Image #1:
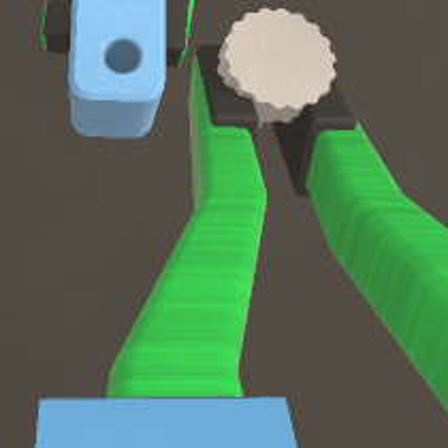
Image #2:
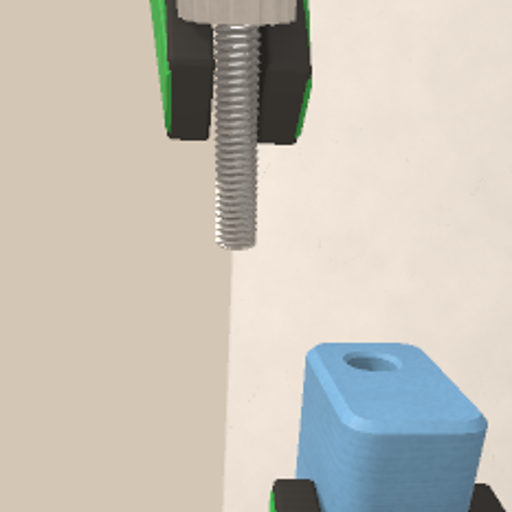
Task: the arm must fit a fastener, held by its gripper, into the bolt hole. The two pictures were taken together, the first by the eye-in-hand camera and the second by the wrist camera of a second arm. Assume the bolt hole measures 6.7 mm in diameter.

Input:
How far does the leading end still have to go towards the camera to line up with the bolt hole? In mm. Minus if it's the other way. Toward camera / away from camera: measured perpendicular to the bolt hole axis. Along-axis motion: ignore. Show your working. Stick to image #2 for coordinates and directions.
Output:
Image #2: leading end at (236, 243), bolt hole at (372, 361)
Image #1: leading end at (224, 148), bolt hole at (121, 54)
Let g be the gap along the axis, d the offset away from image #2's camera, and s the offset to the right in image #2
s ≈ -20.3 mm
In image #2 it looks 14.5 mm out along the axis: 0.94 g + 0.33 d + 0.03 s = 14.5
In image #1 it looks -13.0 mm out along the axis: 0.35 g - 0.93 d + 0.09 s = -13.0
Solving: g = 10.5 mm, d = 16.0 mm
Final answer: 16.0
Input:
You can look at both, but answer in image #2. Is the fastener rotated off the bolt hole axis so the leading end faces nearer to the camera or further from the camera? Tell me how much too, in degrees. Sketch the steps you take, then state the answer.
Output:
If it were straight, the fastener would be seen about 78° from end-on
It's seen about 70° from end-on
Its rear end leans 78 - 70 = 8° nearer to the camera, so its leading end points further from the camera
Final answer: further, 8°
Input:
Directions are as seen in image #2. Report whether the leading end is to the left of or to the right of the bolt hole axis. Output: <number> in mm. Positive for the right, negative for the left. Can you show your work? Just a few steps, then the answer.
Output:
Leading end at (236, 243), bolt hole at (372, 361)
Gap along the axis ≈ 10.6 mm
Pushed straight in, it lands at (233, 315)
Its miss has a component of 141.3 px to the left
Scale that way ≈ 6.97 px/mm
Offset = 141.3 / 6.97 = 20.3 mm
Final answer: -20.3
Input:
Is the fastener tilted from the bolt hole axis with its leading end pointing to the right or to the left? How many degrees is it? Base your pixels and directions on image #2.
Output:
right, 1°
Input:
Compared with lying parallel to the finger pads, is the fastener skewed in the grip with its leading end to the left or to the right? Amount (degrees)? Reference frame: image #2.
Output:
right, 3°
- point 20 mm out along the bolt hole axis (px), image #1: (127, 10)
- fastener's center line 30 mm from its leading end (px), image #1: (276, 63)
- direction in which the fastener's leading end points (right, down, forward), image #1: [-0.15, 0.46, 0.88]
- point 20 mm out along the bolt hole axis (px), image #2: (394, 201)
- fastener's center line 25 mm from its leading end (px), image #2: (236, 42)
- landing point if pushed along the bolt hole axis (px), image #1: (213, 162)
